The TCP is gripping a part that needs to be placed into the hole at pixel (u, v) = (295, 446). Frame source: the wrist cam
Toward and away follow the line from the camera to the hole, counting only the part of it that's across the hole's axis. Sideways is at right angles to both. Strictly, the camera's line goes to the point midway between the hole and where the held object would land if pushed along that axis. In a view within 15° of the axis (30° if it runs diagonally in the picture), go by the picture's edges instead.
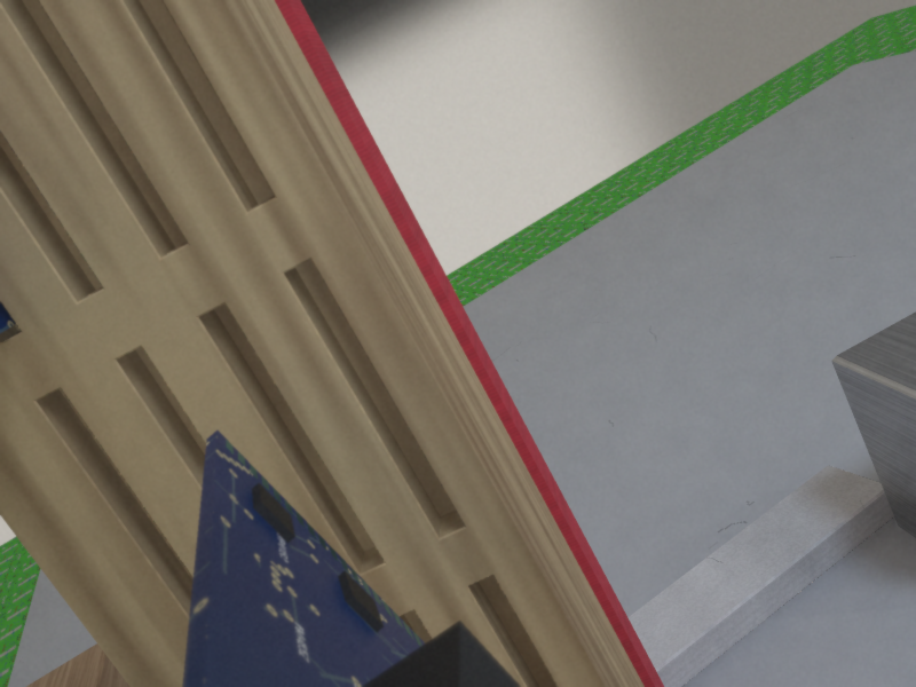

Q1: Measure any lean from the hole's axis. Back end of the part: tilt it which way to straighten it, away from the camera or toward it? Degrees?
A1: Away from the camera, 13°
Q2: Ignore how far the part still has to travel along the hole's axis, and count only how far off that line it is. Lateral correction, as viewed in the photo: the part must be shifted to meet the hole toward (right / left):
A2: Left
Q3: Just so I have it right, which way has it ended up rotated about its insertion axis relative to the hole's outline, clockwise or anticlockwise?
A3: Anticlockwise
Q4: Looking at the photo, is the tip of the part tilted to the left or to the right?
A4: To the left.
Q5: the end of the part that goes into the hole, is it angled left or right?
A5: left
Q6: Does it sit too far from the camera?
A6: Yes.
